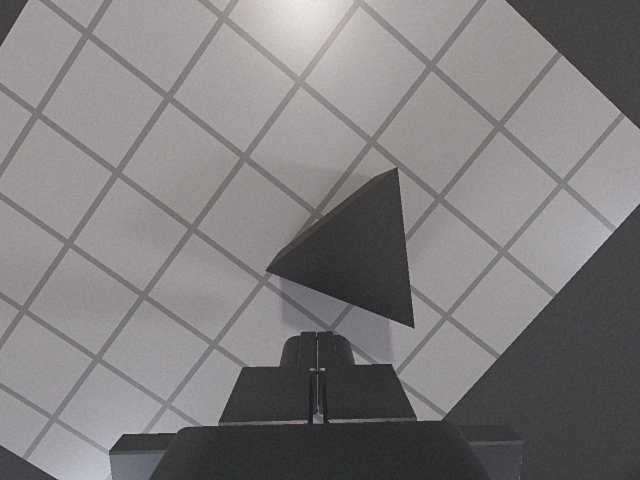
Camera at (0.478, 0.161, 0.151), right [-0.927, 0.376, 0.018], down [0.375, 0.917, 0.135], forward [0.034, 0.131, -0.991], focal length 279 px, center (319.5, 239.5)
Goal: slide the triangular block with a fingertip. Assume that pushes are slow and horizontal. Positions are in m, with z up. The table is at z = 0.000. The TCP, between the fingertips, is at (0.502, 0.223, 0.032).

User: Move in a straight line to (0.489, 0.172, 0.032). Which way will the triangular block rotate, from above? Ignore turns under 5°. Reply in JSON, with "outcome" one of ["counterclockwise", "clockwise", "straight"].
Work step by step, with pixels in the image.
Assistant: The push goes from (317, 349) to (301, 235).
In the image, it goes mostly up.
The center of mass is at (352, 248). Projected to the push's height, it's at (355, 252).
The push's line passes left of the center of mass.
Pushing up, left of the center of mass, turns it clockwise.
Answer: {"outcome": "clockwise"}

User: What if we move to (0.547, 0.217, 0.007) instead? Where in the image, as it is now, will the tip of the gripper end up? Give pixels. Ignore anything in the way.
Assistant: (236, 346)

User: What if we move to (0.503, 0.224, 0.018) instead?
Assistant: (316, 337)

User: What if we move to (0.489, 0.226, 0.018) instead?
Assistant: (343, 331)
